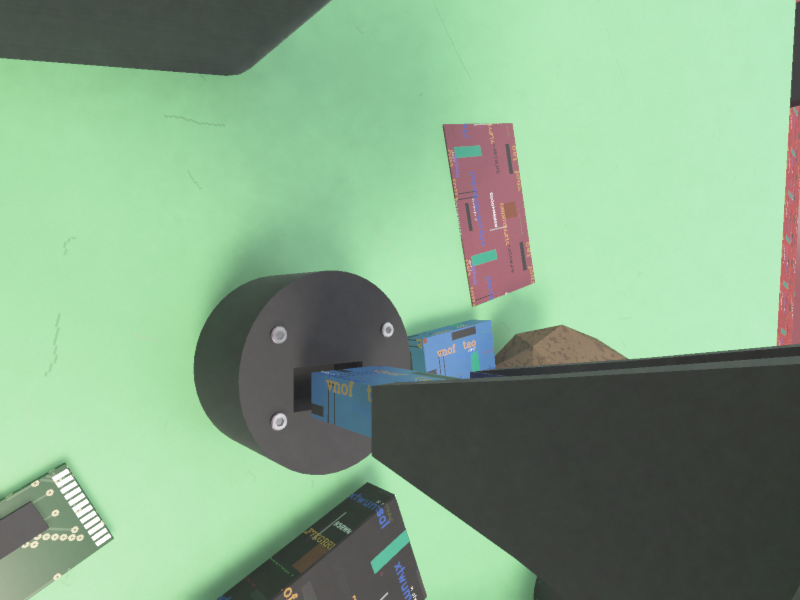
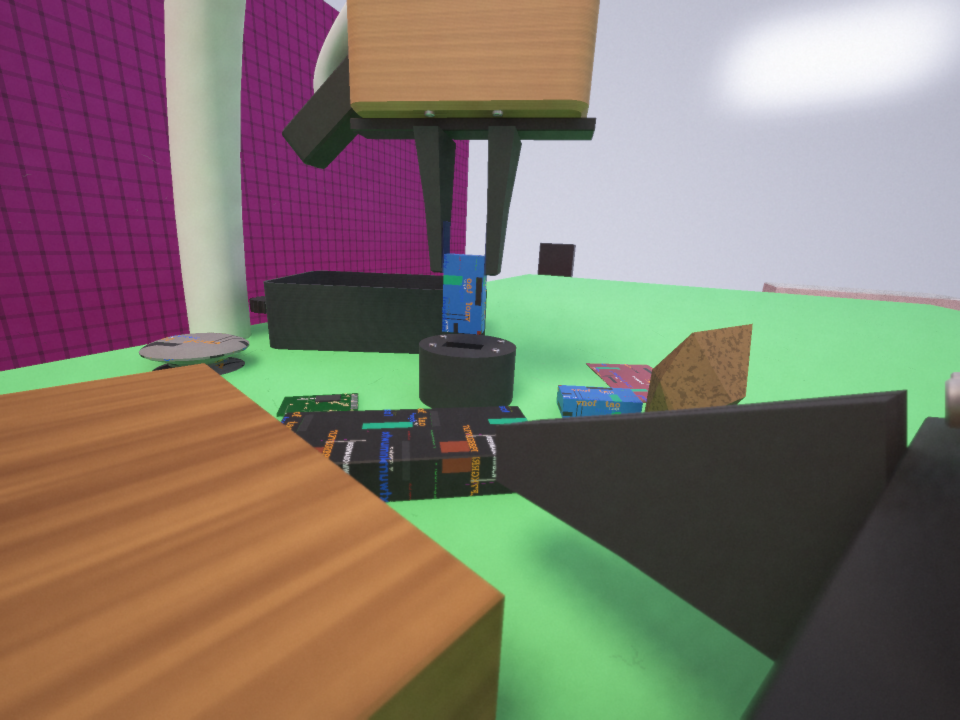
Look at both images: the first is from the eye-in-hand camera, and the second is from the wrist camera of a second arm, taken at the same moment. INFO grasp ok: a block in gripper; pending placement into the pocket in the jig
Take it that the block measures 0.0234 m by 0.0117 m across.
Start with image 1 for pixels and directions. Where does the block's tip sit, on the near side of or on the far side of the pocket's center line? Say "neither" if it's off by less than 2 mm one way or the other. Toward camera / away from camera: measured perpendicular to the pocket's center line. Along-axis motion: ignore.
neither
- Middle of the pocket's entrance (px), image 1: x=329, y=385
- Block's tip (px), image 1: x=347, y=389
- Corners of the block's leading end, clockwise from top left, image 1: x=311, y=372, x=379, y=365, x=379, y=404, x=311, y=417
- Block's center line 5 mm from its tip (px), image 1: x=358, y=392
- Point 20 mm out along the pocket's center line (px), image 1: x=372, y=395
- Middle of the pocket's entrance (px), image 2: x=463, y=345
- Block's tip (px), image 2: x=463, y=331
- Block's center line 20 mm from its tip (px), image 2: x=464, y=298
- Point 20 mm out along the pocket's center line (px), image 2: x=464, y=313
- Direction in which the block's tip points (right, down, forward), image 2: [-0.05, 0.96, 0.28]
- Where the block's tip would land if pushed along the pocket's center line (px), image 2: x=462, y=345
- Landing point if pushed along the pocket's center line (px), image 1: x=329, y=385
